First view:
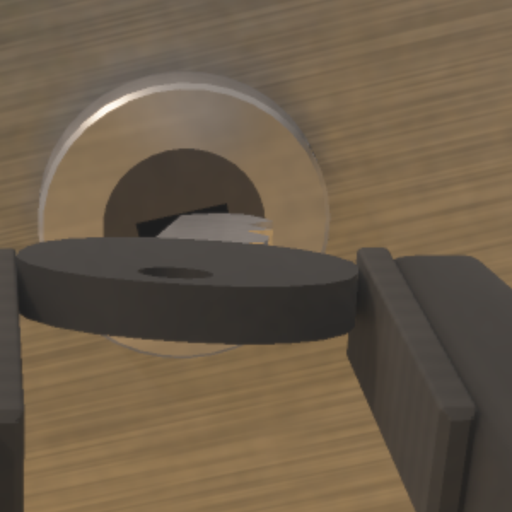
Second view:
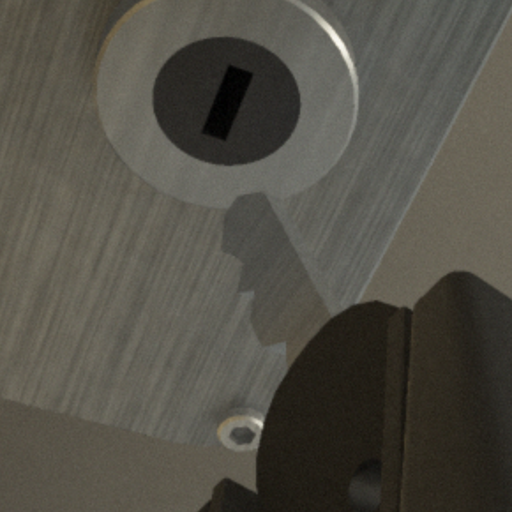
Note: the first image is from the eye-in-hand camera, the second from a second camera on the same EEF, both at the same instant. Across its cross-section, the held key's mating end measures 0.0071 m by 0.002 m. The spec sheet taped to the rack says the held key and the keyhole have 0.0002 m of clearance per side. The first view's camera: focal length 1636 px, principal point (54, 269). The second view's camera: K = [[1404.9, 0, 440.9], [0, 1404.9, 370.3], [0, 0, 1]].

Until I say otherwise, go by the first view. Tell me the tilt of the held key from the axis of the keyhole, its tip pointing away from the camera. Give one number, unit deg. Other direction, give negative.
15

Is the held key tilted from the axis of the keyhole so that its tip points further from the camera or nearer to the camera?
further

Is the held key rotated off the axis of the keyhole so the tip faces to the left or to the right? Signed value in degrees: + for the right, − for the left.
7

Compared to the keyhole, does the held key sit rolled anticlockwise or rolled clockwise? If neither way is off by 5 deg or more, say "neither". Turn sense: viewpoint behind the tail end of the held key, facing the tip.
clockwise

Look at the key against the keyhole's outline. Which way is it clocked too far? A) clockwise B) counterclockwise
A

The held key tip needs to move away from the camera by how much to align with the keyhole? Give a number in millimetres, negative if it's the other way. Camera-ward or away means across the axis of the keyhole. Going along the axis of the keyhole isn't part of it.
2.7

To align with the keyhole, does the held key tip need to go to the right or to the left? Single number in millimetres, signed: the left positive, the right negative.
3.7

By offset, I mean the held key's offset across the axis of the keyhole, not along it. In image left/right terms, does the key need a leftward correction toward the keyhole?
Yes
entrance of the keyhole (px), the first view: (184, 226)
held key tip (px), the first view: (233, 227)
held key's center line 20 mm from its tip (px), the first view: (205, 261)
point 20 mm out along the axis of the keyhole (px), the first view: (201, 321)
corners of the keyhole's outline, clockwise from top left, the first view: (135, 223), (226, 202), (232, 229), (141, 249)
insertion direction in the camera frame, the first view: [0.01, -0.35, 0.94]
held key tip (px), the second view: (240, 209)
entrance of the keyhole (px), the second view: (227, 103)
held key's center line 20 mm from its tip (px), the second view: (311, 349)
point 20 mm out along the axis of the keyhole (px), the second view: (221, 234)
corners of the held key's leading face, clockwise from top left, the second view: (237, 195), (256, 203), (242, 222), (224, 214)
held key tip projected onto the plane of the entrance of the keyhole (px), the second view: (241, 145)
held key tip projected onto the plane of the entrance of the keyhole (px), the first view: (222, 185)
